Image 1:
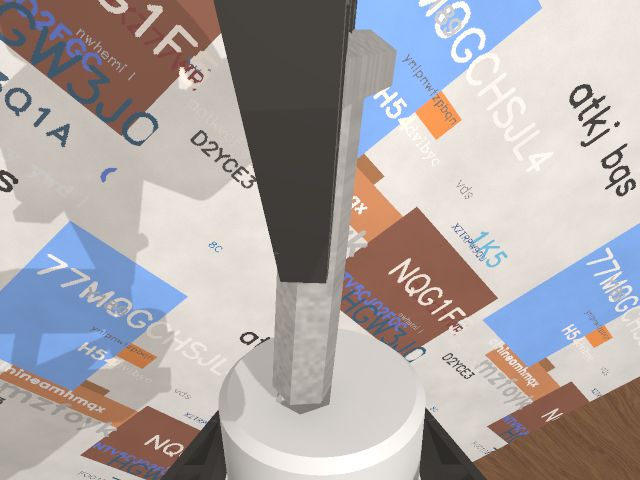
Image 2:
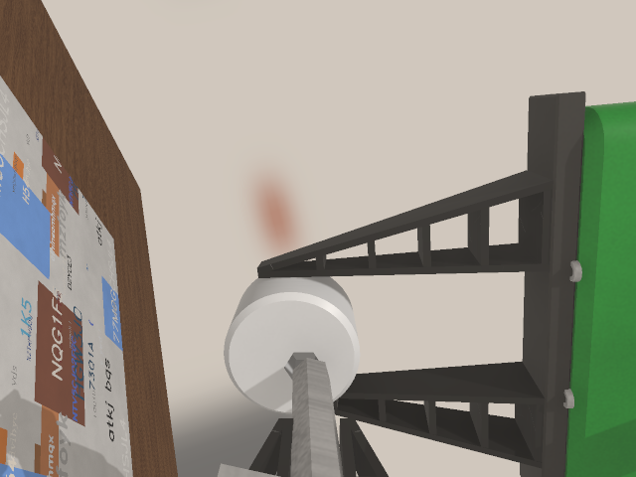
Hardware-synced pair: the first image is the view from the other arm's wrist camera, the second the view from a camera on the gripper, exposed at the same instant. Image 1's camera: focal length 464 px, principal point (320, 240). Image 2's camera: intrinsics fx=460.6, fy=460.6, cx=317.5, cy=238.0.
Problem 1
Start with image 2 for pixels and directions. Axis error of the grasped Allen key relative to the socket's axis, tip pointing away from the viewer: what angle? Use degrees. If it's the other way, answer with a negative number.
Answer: 6
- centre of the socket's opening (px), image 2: (303, 367)
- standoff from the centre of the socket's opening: 2.7 mm
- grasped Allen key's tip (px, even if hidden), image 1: (302, 387)
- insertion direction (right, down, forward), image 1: [0.02, 0.92, 0.39]
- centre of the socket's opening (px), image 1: (304, 392)
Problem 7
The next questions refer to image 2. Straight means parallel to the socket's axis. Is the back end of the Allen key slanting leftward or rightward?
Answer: It slants rightward.
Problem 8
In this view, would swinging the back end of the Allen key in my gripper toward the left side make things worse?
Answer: No
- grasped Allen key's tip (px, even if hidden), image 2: (311, 373)
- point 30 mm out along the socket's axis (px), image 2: (299, 454)
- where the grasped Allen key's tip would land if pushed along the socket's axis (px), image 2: (311, 367)
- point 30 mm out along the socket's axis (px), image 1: (298, 219)
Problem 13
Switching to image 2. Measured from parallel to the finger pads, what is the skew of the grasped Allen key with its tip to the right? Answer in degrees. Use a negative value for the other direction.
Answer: -2
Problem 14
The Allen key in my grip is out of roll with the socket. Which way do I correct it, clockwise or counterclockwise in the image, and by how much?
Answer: Counterclockwise, by 16°.
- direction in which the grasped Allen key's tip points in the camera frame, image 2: [-0.04, -0.18, 0.98]
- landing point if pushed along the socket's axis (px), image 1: (302, 400)
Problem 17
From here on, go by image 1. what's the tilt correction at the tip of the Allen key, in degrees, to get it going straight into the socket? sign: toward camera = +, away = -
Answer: +3°
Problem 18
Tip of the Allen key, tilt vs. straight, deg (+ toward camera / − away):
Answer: -3°
